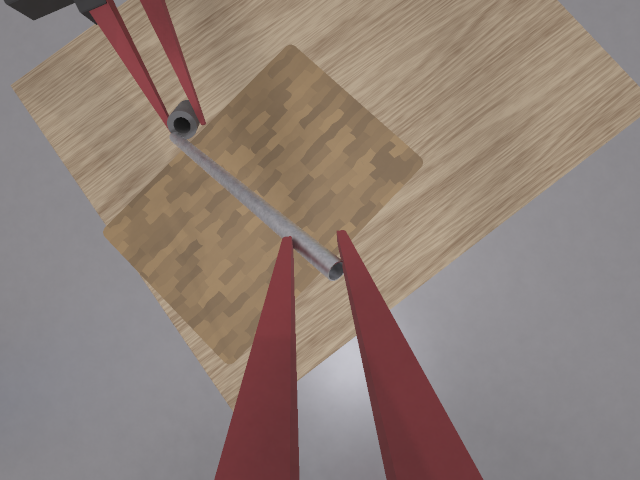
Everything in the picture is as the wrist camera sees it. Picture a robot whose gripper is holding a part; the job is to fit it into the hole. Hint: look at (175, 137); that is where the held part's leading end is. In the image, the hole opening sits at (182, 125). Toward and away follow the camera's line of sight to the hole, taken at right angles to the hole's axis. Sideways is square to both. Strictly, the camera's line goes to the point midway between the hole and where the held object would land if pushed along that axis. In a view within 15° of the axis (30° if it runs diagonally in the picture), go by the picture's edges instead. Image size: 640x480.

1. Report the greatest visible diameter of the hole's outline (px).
18
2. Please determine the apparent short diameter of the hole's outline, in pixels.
15
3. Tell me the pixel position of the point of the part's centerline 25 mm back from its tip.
(187, 147)
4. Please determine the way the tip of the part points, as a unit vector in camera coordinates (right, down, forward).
[-0.59, -0.45, 0.67]
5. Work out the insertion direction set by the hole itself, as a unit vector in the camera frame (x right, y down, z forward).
[-0.20, -0.55, 0.81]
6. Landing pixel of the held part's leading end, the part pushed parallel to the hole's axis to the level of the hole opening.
(176, 135)
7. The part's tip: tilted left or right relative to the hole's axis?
Left
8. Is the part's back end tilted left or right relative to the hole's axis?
Right
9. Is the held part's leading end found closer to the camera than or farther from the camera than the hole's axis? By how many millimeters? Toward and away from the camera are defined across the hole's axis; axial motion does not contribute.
8.3 mm farther
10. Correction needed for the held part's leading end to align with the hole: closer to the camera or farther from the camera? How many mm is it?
8.3 mm closer
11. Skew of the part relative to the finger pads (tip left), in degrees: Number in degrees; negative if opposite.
31
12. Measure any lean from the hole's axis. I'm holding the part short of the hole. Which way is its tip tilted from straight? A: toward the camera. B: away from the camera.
B
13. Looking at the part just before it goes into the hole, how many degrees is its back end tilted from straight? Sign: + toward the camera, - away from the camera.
+17°
